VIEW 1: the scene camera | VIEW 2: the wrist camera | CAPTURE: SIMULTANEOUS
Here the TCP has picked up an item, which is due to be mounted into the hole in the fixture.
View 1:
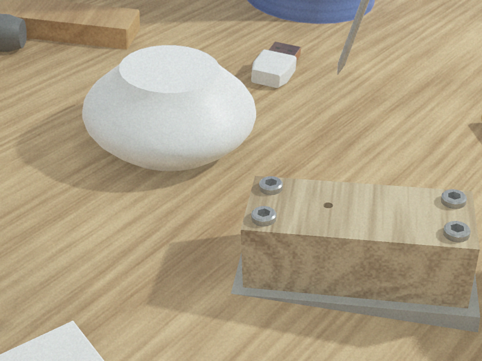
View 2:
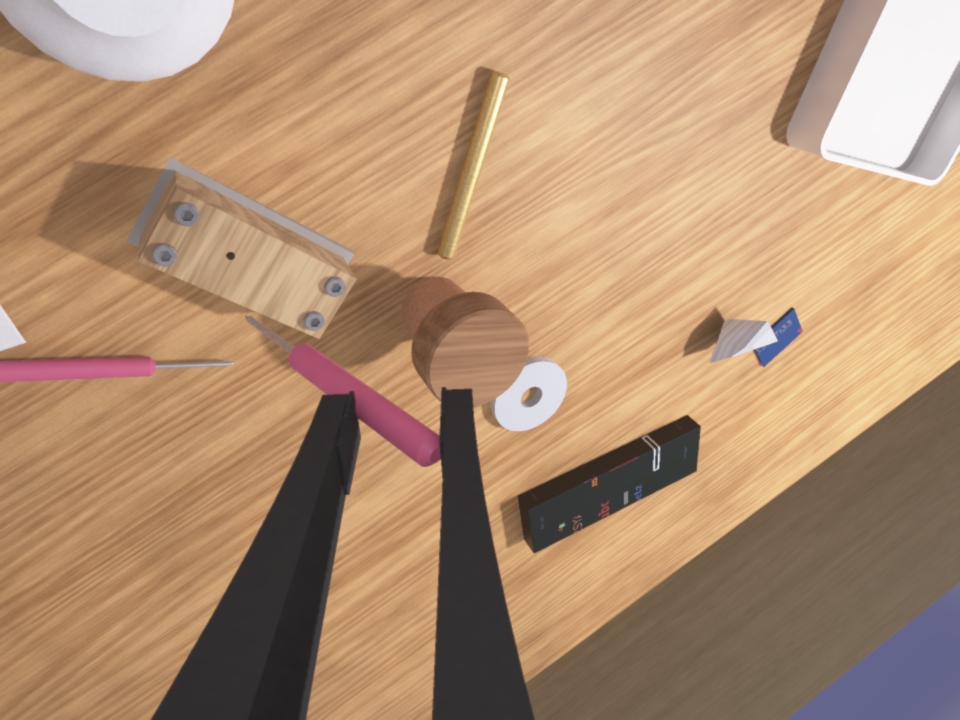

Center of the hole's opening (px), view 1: (328, 205)
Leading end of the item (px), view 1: (337, 74)
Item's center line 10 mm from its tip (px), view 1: (351, 36)
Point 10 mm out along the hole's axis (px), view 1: (329, 175)
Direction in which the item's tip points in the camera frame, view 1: [-0.29, 0.86, 0.42]
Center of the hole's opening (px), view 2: (230, 256)
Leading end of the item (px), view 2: (245, 316)
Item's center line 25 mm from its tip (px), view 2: (293, 350)
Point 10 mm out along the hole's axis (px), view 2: (233, 267)
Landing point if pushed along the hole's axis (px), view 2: (231, 260)
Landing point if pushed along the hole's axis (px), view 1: (331, 208)
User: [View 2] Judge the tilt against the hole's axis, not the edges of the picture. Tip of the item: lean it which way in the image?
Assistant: Right
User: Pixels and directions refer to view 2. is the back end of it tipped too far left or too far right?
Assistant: right
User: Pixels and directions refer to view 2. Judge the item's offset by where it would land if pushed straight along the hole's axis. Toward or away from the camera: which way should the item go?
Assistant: Toward the camera
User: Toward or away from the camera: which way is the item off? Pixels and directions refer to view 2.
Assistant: Away from the camera
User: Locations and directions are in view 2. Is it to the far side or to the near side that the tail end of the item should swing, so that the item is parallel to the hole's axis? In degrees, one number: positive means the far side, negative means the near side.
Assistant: -1
